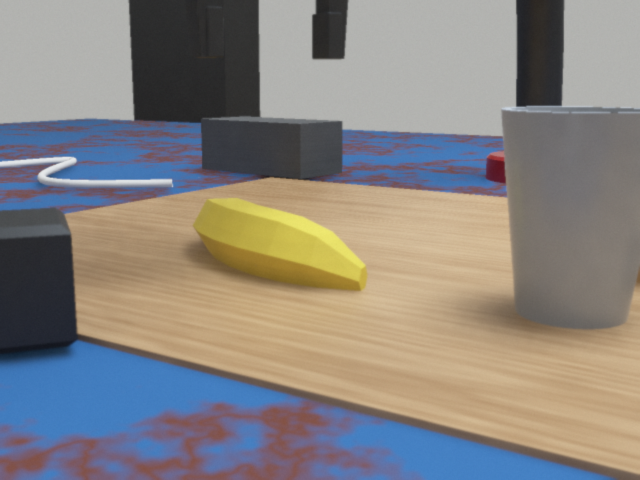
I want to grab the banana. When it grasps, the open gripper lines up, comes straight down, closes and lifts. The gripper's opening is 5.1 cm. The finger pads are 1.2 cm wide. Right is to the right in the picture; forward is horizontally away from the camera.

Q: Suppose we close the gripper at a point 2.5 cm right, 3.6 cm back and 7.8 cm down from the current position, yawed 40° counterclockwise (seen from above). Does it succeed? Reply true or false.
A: false
